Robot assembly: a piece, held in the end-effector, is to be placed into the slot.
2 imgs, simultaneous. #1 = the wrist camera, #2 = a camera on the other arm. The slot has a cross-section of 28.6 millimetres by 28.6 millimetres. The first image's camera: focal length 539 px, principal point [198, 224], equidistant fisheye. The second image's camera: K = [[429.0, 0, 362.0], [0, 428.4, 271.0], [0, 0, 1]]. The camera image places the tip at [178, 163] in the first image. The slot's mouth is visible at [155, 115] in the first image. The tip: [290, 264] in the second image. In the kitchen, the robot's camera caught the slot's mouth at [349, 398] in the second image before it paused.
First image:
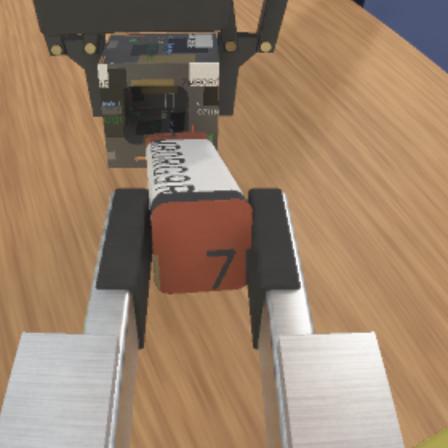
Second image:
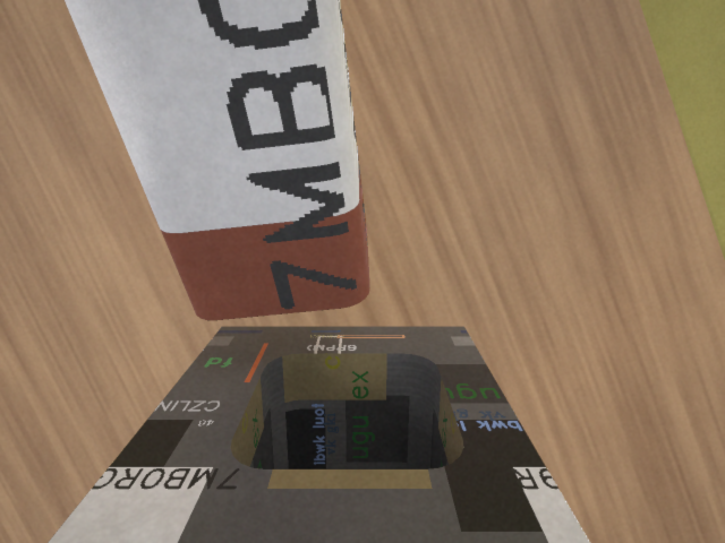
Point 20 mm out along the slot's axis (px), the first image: [151, 139]
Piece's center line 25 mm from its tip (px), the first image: [183, 180]
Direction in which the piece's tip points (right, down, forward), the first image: [-0.11, -0.36, 0.93]
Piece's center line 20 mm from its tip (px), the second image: [260, 144]
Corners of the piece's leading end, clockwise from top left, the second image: [231, 234], [366, 220], [371, 306], [187, 323]
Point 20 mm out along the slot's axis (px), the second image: [348, 264]
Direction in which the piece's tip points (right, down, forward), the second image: [0.11, 0.83, 0.55]
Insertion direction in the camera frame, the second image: [0.00, 0.96, 0.27]
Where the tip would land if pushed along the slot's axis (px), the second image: [294, 355]
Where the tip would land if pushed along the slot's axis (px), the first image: [179, 143]
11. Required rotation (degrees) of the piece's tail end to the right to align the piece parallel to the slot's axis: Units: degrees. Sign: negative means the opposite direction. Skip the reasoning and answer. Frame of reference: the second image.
8
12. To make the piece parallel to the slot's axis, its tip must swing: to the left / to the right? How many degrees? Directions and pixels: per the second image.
8° left
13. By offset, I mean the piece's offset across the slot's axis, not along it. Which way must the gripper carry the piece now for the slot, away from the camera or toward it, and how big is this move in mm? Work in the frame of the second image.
Toward the camera, 14.7 mm.
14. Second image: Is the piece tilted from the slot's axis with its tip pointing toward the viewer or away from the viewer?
Away
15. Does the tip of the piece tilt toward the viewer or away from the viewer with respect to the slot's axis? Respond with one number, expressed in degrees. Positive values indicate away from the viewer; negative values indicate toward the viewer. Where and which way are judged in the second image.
17
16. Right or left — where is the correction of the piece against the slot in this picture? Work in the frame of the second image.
Right
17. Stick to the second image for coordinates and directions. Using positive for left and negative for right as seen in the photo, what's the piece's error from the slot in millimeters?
+8.5 mm
